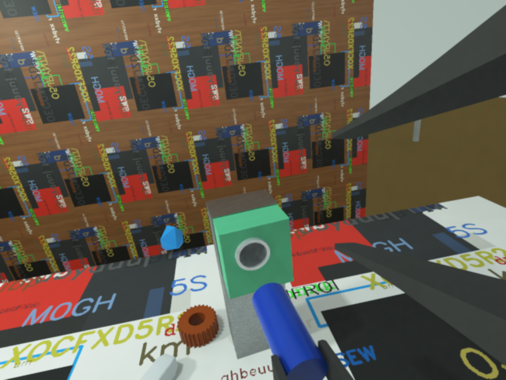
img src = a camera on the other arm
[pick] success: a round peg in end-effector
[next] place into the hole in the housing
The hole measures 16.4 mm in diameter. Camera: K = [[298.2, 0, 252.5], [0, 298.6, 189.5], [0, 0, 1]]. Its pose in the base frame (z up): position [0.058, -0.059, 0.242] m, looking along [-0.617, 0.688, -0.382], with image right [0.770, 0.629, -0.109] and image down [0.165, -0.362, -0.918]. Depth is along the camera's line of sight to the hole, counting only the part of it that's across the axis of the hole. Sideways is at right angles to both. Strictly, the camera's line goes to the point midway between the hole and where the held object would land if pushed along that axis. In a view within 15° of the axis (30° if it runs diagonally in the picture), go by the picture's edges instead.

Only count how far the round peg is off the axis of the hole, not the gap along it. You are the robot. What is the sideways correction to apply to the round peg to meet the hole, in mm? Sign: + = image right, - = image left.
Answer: +2.2 mm
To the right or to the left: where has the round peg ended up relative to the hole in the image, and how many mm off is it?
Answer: To the left, 2.2 mm
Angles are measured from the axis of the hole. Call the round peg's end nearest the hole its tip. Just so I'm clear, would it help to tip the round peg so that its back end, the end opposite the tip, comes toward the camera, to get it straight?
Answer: Yes
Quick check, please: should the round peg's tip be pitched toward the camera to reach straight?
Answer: No
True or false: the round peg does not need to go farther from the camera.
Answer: False
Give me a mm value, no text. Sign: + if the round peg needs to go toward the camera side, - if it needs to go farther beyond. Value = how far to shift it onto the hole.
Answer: -2.5
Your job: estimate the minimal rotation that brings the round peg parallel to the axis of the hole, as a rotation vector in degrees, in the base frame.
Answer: [-1, -2, -1]
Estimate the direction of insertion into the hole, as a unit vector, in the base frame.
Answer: [-0.82, 0.57, 0.00]
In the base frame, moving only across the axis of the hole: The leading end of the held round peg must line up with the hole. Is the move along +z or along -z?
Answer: -z
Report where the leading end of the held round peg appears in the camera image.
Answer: [268, 297]
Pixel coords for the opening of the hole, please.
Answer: [253, 255]
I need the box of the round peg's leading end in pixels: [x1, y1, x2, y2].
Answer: [252, 282, 285, 311]
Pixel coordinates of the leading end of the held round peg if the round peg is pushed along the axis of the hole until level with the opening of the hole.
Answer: [248, 253]
